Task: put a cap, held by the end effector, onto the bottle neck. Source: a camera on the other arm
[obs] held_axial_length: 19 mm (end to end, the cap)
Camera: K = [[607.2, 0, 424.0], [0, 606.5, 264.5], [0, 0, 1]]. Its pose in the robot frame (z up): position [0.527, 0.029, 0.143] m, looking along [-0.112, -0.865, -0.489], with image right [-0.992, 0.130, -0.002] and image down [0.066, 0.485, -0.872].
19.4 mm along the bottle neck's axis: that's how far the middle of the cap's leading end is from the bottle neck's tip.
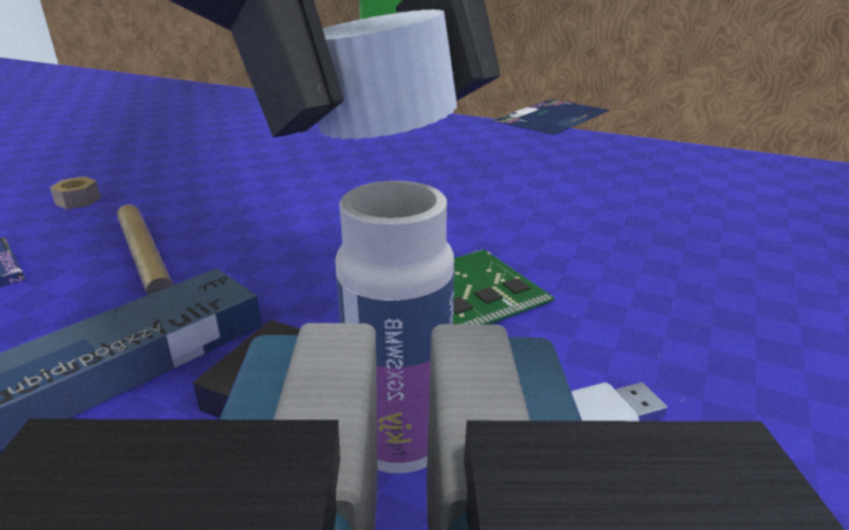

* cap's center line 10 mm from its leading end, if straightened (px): x=386, y=69
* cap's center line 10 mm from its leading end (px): x=379, y=70
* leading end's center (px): x=388, y=116
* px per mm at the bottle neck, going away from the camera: 1.7

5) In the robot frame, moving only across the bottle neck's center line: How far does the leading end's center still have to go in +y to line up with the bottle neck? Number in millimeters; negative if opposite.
+1.0

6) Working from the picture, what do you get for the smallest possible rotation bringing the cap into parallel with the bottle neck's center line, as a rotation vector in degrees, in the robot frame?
[-2, -9, 0]

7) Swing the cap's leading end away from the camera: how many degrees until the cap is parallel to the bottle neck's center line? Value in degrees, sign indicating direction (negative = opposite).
+2
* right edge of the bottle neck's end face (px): x=444, y=198
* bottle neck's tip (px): x=393, y=199

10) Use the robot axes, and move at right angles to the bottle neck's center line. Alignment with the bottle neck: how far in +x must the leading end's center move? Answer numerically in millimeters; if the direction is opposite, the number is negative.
-0.5
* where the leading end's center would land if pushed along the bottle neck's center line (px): x=390, y=198

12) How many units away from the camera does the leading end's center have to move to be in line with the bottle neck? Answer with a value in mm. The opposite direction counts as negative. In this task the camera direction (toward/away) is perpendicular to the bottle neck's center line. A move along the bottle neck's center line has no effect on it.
-0.9

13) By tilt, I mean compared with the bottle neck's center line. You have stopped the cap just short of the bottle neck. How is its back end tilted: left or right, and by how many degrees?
Left, 9°

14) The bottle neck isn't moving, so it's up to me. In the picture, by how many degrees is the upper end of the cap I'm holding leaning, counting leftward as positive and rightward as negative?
9°

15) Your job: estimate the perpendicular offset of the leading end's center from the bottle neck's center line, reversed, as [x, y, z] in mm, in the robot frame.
[-0.5, 1.0, 0.0]
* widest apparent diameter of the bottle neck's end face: 103 px
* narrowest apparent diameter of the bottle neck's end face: 40 px
